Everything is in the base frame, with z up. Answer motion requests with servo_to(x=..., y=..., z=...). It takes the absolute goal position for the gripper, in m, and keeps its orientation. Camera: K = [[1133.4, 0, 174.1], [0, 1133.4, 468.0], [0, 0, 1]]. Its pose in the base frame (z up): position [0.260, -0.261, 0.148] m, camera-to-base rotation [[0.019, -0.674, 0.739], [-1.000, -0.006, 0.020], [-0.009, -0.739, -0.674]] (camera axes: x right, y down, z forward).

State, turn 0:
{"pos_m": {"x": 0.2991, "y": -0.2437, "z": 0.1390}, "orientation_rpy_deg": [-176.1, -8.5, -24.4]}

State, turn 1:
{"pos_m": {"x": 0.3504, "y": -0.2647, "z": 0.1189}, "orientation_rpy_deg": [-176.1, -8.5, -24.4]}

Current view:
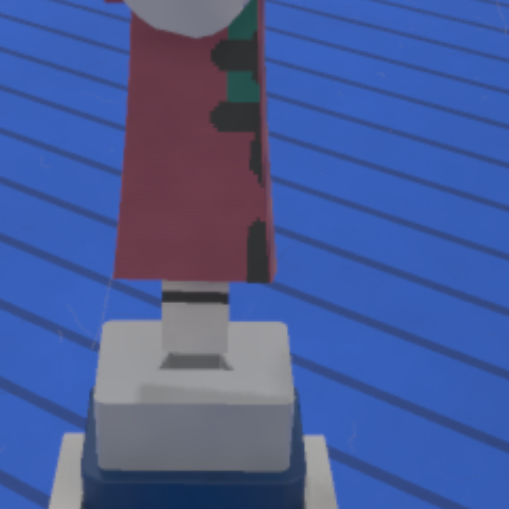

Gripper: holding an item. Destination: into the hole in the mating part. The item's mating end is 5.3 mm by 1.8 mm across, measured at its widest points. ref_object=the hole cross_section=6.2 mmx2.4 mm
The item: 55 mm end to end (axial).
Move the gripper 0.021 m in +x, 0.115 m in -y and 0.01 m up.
servo_to(x=0.3714, y=-0.3797, z=0.1289)
